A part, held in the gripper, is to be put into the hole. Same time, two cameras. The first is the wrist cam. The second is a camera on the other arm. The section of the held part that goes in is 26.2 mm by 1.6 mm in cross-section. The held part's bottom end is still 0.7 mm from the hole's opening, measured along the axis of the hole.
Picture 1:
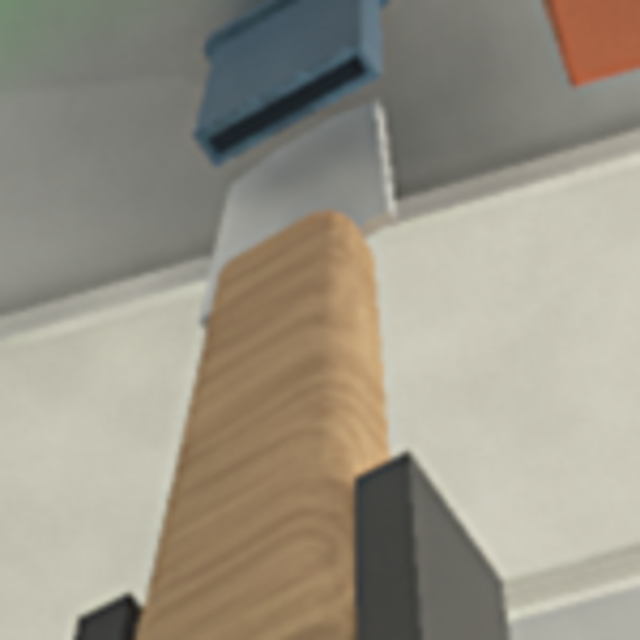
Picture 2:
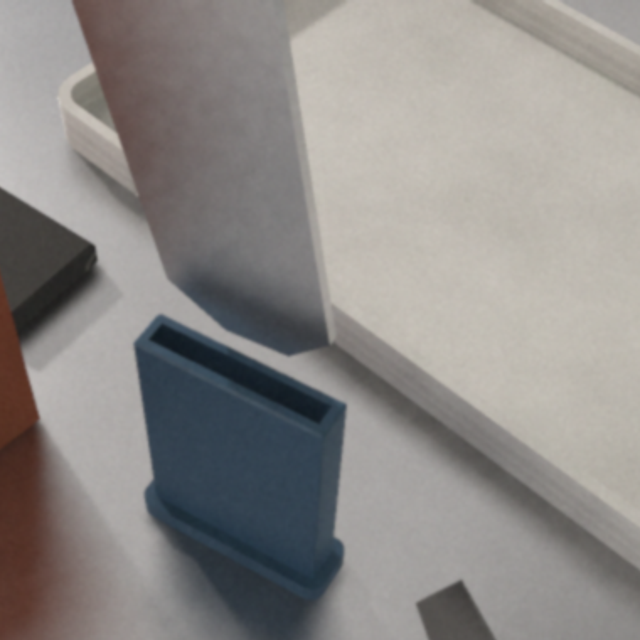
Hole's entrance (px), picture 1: (286, 105)
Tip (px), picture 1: (306, 135)
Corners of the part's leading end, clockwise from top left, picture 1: (277, 149), (334, 116), (336, 120), (280, 154)
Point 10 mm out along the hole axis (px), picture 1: (283, 130)
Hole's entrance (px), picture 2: (238, 372)
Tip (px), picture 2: (258, 341)
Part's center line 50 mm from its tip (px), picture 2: (186, 62)
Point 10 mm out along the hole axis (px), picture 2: (236, 325)
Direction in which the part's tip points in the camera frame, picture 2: [0.14, 0.46, 0.87]
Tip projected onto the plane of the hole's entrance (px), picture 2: (258, 344)
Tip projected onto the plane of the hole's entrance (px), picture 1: (307, 133)
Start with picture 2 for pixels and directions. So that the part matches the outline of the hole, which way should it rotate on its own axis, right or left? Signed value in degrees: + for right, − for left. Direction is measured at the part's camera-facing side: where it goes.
0
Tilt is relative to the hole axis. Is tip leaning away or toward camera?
away
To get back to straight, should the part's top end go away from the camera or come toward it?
Away
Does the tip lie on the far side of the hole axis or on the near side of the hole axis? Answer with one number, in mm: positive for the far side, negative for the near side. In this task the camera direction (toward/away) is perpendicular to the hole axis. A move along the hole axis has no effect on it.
4.9
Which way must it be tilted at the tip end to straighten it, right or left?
left
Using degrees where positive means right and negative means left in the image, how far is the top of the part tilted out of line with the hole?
-8°
